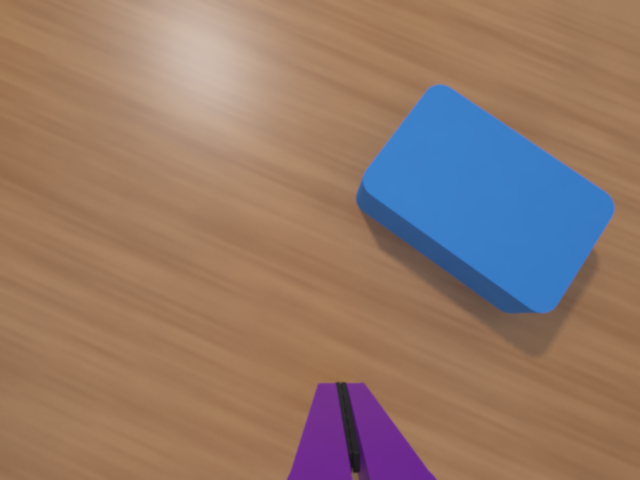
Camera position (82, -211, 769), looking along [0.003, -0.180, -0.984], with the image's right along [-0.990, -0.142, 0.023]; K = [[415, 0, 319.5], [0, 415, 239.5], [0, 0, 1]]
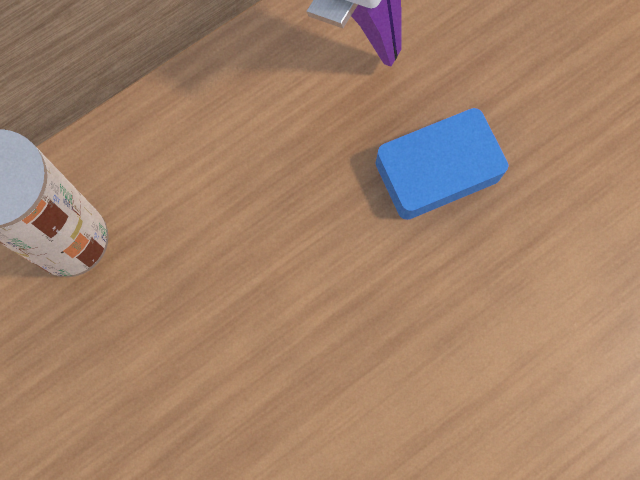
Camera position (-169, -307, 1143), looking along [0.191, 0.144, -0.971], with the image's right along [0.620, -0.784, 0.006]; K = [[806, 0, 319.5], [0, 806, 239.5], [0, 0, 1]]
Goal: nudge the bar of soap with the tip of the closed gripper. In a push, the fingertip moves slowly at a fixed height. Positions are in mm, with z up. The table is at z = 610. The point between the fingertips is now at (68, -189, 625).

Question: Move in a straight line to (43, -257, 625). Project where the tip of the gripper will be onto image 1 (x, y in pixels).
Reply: (433, 203)

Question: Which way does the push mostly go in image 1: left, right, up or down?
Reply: up

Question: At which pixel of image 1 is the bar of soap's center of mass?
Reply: (475, 202)

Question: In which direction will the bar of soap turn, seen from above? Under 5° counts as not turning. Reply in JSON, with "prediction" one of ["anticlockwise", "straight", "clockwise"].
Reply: {"prediction": "clockwise"}

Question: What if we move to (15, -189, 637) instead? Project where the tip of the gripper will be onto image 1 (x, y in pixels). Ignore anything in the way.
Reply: (518, 421)

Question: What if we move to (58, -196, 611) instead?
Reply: (367, 367)
